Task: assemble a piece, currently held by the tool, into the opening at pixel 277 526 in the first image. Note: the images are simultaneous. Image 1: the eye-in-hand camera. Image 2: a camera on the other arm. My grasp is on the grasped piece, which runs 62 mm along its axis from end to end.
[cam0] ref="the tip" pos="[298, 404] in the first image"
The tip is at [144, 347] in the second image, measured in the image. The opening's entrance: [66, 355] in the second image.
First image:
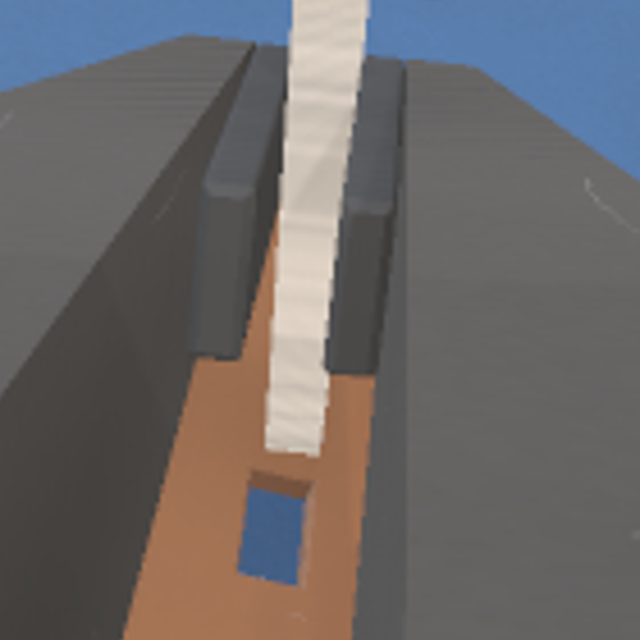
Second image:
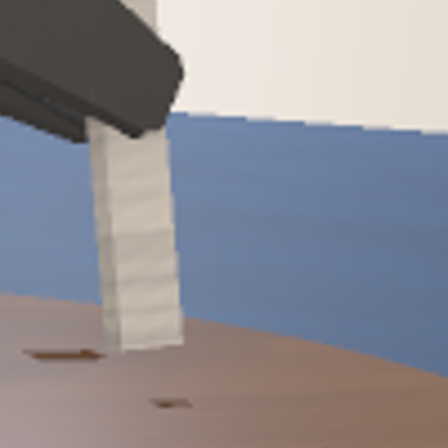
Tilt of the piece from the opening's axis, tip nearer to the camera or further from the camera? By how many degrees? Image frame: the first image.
8° further

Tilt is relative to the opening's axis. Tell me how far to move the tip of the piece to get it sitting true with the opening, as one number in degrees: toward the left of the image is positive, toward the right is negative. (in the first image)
10°

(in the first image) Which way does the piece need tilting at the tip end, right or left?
Left

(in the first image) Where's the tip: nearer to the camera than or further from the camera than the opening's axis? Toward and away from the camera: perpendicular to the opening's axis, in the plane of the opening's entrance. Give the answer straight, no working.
Further
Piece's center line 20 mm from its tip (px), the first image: [314, 215]
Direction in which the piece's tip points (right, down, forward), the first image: [-0.05, 0.75, 0.66]
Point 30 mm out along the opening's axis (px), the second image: [91, 82]
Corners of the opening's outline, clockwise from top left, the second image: [23, 352], [90, 350], [108, 358], [41, 360]
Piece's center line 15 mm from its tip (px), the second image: [133, 213]
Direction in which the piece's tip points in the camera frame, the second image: [0.09, 0.99, 0.12]
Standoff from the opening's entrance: 0.8 mm
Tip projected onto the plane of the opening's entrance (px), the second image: [144, 354]
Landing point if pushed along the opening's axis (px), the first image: [295, 411]

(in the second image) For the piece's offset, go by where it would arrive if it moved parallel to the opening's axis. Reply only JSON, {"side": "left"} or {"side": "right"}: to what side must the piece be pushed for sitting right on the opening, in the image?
{"side": "left"}

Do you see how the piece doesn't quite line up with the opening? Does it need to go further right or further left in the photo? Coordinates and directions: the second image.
It needs to go further left.
